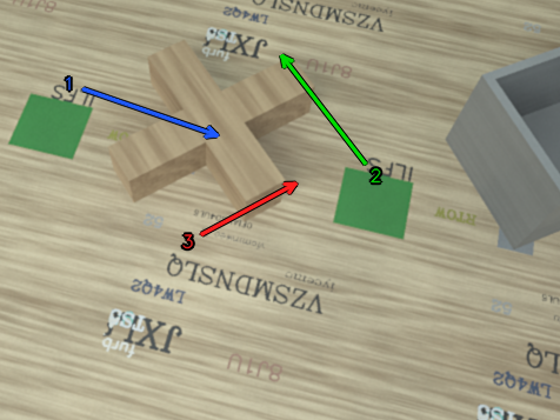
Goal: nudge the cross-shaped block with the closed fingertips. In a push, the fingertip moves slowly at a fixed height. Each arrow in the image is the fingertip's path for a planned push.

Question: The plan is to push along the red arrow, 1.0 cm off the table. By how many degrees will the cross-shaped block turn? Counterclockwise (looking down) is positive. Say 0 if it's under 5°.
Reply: 33
